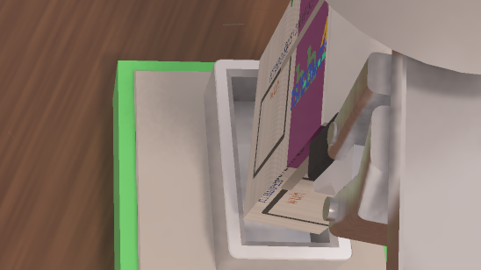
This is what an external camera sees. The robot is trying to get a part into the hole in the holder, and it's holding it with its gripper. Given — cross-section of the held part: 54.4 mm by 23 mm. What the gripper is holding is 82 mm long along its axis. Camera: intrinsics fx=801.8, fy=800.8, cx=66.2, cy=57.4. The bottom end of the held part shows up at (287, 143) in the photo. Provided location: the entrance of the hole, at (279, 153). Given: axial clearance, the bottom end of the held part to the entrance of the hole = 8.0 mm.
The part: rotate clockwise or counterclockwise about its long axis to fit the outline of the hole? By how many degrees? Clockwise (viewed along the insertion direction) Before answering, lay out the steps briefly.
Across its tip, its midline runs from (253, 137) to (321, 150)
Matched to the hole, that would run from (253, 142) to (321, 144)
So it's rolled about 10° clockwise
=> 10° counterclockwise
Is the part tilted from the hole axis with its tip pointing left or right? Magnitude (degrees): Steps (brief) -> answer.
Tip at (287, 143)
50 mm back along its center line: (336, 79)
If it were straight, that would be at (334, 69)
The difference has a component of 0.0 px left
At about 3.83 px/mm, that's 0.0 / 3.83 = 0.0 mm
Its rear end leans asin(0.0 / 50) = 0° that way
=> 0°
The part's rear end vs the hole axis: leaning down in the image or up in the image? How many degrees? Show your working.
Tip at (287, 143)
50 mm back along its center line: (336, 79)
If it were straight, that would be at (334, 69)
The difference has a component of 10.5 px down in the image
At about 3.45 px/mm, that's 10.5 / 3.45 = 3.0 mm
Its rear end leans asin(3.0 / 50) = 3° that way, so its tip points up in the image
=> 3° down
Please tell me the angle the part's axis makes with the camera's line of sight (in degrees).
25
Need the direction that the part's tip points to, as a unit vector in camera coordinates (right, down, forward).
[-0.01, 0.43, 0.90]
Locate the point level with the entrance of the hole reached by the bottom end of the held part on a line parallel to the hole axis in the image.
(281, 153)
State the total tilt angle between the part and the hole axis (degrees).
3
